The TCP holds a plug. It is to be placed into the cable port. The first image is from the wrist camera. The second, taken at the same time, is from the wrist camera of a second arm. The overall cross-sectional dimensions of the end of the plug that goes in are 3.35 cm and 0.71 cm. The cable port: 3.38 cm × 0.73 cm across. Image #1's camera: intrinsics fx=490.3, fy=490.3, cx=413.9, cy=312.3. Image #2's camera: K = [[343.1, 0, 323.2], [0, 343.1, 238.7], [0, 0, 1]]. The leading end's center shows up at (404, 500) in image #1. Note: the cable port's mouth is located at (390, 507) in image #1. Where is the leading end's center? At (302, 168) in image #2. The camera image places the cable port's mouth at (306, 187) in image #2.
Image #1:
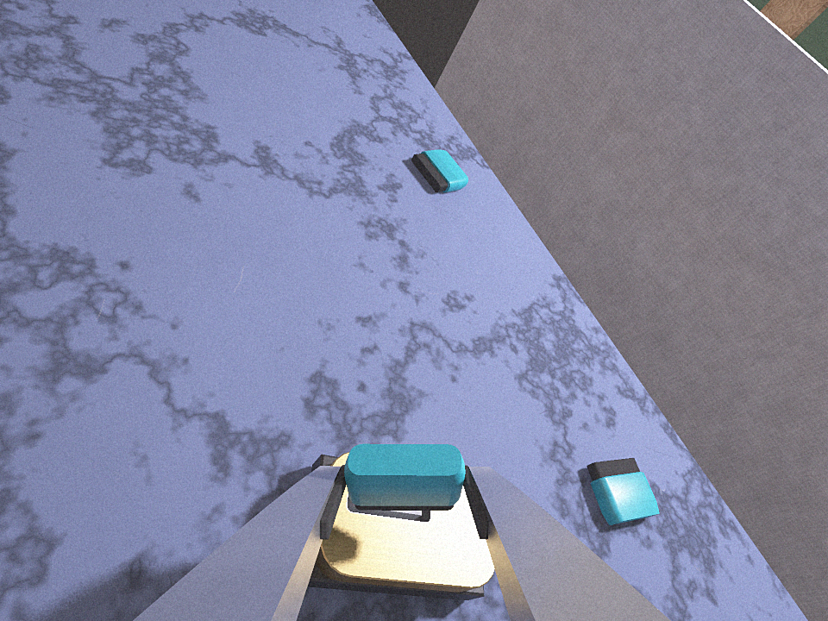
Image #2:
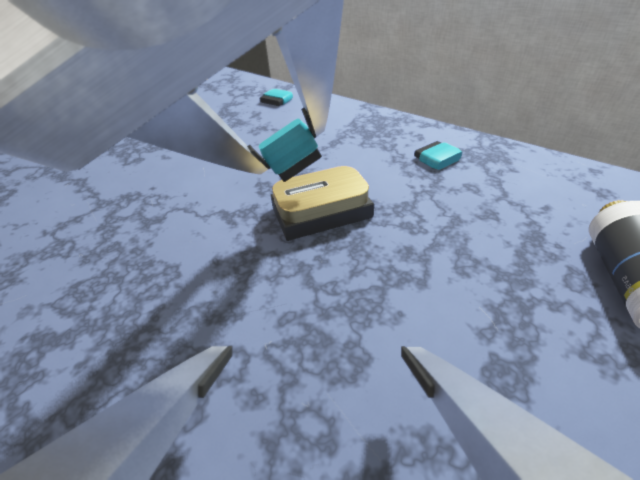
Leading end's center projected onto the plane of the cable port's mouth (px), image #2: (304, 190)
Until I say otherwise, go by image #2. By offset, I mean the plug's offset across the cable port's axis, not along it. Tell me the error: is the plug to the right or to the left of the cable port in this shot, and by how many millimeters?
To the left, 2 millimeters
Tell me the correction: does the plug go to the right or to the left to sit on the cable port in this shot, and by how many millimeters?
To the right, 2 millimeters
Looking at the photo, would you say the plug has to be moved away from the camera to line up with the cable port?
Yes
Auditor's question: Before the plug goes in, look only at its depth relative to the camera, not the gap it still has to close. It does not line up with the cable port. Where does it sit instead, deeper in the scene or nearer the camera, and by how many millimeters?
Nearer the camera, 4 mm
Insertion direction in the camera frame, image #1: [-0.42, 0.54, 0.73]
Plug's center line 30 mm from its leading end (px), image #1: (405, 460)
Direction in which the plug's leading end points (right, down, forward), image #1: [-0.02, 0.67, 0.74]
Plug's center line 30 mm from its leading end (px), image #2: (280, 134)
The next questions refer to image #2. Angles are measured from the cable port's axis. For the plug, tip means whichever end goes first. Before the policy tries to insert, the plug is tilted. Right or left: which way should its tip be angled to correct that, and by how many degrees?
Left, 24 degrees
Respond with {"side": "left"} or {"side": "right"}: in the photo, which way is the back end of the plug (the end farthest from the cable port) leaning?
{"side": "left"}
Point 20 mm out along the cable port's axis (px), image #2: (304, 165)
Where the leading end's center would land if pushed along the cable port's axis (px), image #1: (382, 514)
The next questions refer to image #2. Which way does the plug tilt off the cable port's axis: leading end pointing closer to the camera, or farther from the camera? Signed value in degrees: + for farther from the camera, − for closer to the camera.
1
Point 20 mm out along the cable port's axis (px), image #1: (412, 492)
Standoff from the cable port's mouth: 20 mm
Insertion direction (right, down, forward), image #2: [0.04, 0.73, 0.68]
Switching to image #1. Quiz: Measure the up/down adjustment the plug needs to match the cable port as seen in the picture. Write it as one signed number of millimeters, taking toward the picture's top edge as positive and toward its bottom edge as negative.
+3 mm
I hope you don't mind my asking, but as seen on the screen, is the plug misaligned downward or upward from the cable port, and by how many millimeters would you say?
Downward, 3 mm
